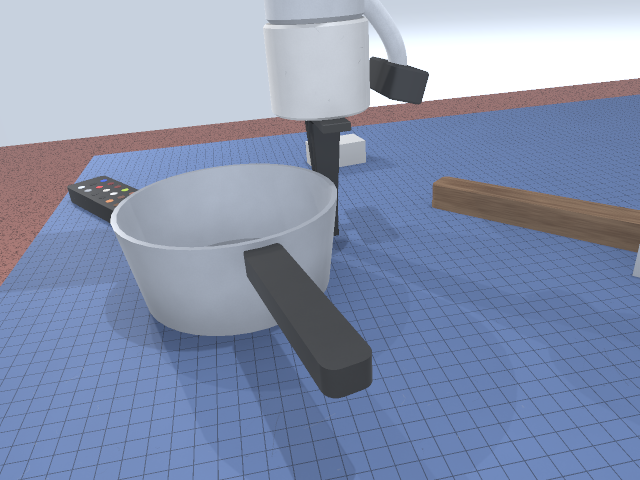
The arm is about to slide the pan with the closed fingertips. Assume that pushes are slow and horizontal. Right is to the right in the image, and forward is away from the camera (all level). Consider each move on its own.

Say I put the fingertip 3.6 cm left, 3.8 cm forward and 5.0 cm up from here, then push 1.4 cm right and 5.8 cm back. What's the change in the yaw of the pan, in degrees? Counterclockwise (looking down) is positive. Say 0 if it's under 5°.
-15

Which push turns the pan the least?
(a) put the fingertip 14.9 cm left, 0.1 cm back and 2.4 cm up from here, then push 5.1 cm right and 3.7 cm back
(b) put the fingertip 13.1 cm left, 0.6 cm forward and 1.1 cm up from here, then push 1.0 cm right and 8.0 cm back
(a)

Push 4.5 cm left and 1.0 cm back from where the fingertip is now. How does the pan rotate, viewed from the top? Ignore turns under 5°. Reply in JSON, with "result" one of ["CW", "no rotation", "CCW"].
{"result": "CCW"}

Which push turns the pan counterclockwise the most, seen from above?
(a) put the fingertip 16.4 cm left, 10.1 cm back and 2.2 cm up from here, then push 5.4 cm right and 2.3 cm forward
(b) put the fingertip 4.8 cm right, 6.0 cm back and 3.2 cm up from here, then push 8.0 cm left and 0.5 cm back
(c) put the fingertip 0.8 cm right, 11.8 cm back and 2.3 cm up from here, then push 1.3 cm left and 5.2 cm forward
(c)

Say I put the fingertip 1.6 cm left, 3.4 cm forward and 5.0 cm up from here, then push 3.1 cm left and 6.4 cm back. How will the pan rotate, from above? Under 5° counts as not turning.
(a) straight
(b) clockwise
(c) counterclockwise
a

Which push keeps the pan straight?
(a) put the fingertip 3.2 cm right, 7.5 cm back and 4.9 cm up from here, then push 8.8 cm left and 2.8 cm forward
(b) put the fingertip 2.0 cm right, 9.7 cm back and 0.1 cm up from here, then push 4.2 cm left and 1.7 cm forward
(b)

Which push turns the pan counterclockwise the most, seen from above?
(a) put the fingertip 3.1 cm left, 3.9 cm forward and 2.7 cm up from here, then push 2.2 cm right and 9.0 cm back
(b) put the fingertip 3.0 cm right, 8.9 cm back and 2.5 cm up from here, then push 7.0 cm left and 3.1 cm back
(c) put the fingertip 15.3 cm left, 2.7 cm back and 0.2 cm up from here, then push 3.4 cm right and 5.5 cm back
(c)
